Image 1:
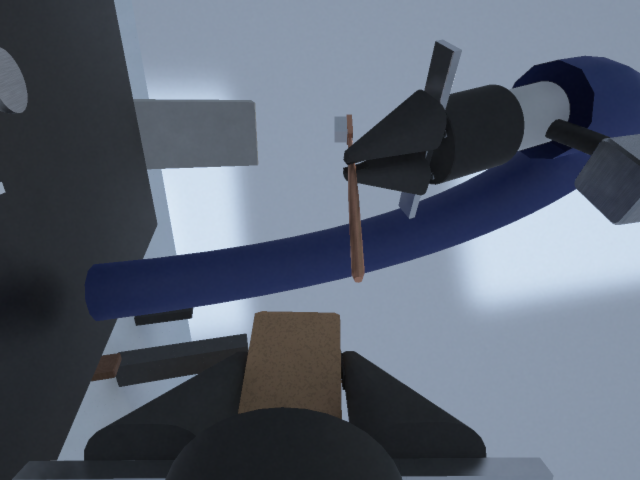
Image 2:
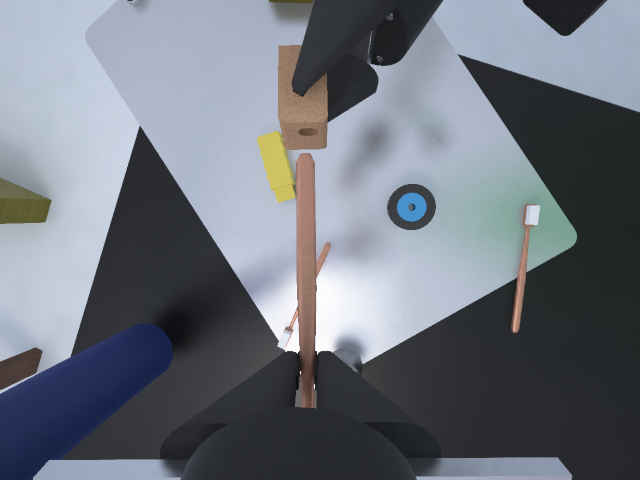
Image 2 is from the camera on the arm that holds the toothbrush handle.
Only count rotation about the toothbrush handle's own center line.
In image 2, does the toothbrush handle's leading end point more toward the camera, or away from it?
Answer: away
